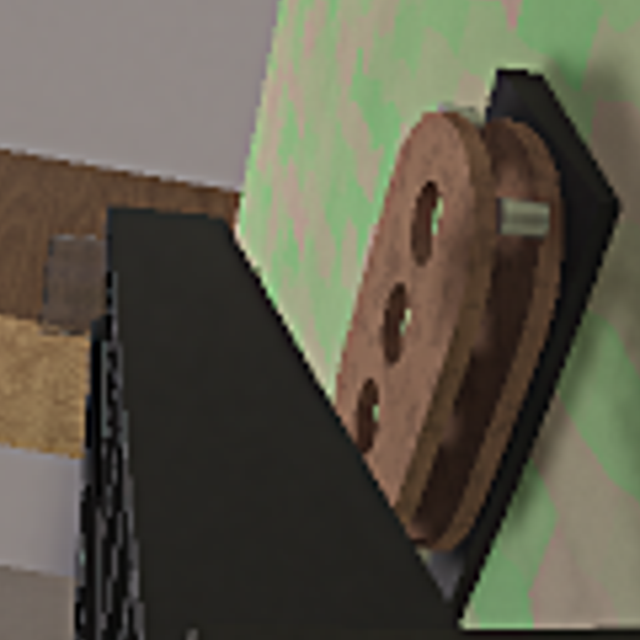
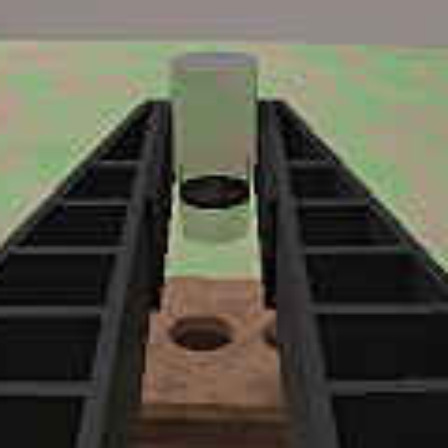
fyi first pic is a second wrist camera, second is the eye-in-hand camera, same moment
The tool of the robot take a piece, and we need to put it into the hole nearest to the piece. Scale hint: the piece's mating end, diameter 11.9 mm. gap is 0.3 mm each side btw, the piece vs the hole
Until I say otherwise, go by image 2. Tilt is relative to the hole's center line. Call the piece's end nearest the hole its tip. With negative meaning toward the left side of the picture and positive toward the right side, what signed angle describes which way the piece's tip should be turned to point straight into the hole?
-2.4°
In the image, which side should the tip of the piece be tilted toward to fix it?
Left
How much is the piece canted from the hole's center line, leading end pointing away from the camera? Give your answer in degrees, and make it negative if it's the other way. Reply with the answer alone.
-2.8
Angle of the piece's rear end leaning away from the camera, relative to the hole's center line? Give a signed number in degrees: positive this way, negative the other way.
+2.8
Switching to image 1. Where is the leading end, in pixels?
(253, 305)
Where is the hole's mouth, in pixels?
(395, 324)
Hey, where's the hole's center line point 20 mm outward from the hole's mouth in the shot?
(265, 310)
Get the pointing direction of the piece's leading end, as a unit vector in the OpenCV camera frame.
[0.99, 0.12, 0.07]
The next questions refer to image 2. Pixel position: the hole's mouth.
(201, 332)
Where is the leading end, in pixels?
(215, 230)
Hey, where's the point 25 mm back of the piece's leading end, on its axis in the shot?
(213, 89)
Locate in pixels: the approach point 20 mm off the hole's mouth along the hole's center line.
(203, 237)
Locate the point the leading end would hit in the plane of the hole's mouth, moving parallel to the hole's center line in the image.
(212, 340)
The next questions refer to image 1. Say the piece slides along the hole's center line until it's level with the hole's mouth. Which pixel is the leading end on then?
(402, 321)
